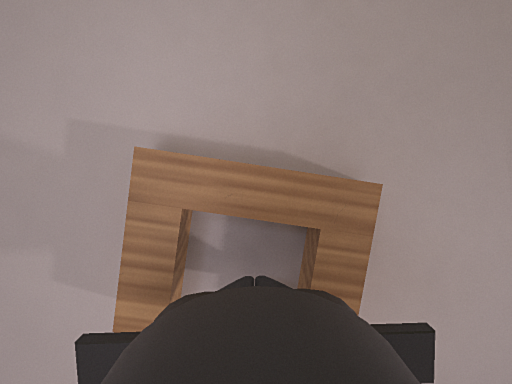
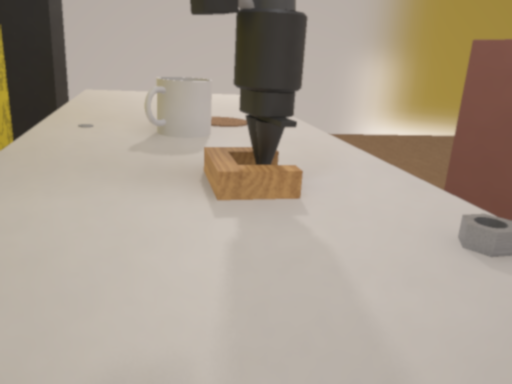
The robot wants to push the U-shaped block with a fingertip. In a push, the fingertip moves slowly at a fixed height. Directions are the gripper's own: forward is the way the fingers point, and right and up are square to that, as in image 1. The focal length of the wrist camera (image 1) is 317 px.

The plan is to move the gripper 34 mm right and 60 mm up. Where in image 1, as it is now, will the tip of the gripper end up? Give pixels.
(320, 163)

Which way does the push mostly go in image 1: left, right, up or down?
up

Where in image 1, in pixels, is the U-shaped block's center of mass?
(248, 234)

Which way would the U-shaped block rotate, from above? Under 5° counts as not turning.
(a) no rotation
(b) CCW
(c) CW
b
